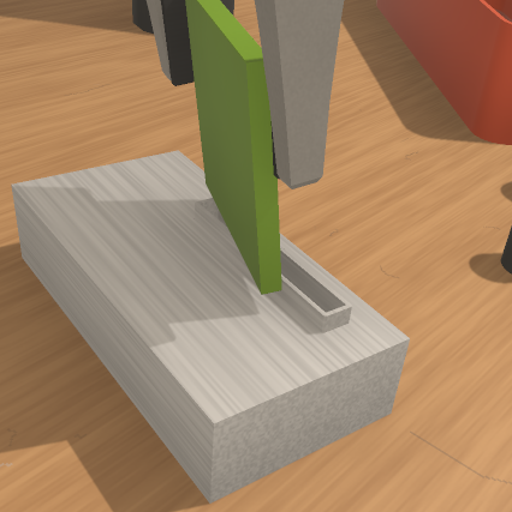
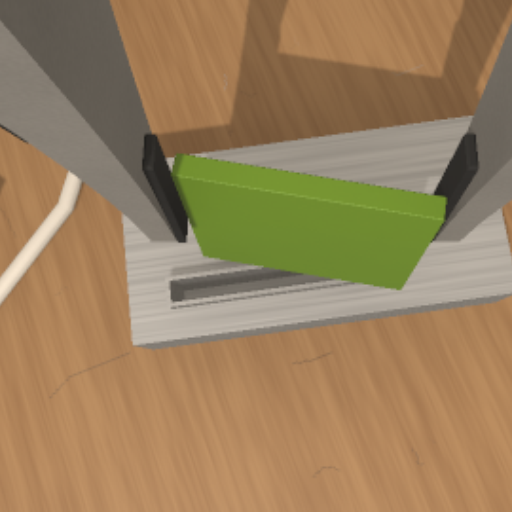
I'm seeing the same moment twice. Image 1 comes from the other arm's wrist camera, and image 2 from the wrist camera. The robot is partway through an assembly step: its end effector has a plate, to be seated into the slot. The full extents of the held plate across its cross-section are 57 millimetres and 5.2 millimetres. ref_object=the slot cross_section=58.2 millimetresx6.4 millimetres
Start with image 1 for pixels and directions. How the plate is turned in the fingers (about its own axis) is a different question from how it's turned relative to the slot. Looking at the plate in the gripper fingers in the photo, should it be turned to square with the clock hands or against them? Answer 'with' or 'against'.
against

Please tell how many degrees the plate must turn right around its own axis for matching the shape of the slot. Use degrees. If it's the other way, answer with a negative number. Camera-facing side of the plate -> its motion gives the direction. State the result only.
18

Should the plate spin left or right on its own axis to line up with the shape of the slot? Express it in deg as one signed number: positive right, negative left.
18

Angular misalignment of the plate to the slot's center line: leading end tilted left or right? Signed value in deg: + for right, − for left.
7

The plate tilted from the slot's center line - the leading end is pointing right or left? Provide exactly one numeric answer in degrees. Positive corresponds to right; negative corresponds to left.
7

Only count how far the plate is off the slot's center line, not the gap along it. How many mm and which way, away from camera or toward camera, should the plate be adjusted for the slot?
6.4 mm toward the camera.

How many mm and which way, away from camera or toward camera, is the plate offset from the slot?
6.4 mm away from the camera.

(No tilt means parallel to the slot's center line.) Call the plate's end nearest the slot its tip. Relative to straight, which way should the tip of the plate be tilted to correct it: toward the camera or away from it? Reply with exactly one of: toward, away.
toward

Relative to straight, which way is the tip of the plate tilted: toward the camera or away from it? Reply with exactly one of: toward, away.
away

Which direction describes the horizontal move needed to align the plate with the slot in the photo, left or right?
Right

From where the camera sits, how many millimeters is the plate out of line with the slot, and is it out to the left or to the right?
7.5 mm, to the left
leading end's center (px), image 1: [240, 232]
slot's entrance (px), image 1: [267, 250]
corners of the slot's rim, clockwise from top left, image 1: [199, 203], [218, 198], [346, 304], [325, 312]
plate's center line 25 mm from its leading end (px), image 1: [233, 147]
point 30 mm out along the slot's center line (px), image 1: [277, 144]
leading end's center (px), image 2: [302, 264]
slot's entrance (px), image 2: [270, 277]
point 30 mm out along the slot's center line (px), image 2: [263, 258]
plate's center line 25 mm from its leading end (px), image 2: [304, 235]
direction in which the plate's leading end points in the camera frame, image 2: [0.00, 0.34, 0.94]
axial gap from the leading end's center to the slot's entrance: 0.8 mm
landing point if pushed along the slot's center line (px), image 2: [302, 265]
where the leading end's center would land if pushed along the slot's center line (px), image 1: [240, 234]
